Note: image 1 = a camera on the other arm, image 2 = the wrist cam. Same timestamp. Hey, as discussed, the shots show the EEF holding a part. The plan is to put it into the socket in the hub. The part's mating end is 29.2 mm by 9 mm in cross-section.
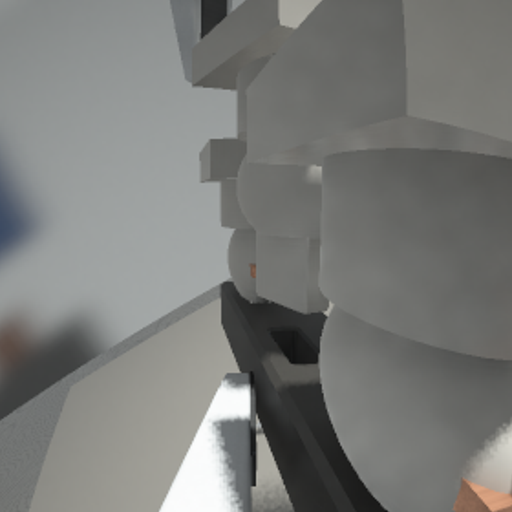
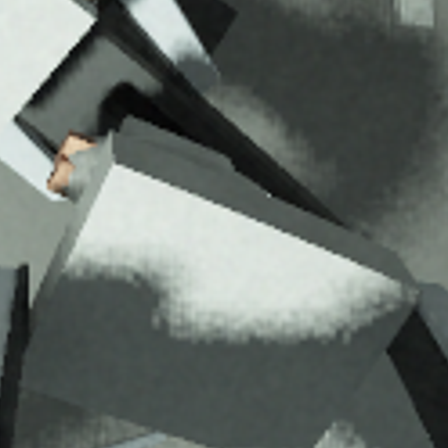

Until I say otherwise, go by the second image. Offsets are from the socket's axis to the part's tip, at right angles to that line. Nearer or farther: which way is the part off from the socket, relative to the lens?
Farther

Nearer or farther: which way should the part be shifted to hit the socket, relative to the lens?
Nearer

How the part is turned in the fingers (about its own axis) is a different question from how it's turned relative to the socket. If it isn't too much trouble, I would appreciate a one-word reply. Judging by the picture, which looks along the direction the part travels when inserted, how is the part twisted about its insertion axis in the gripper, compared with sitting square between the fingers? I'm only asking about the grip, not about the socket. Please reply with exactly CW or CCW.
CW

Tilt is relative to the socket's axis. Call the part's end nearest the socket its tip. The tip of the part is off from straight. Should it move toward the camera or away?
away

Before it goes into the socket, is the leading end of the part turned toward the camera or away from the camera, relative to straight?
toward

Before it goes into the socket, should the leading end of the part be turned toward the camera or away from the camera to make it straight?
away

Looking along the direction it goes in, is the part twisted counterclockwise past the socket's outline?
Yes.

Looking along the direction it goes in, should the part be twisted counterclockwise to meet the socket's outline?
No.

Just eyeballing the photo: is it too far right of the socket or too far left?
It's too far right.

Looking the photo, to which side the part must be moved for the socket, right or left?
Left
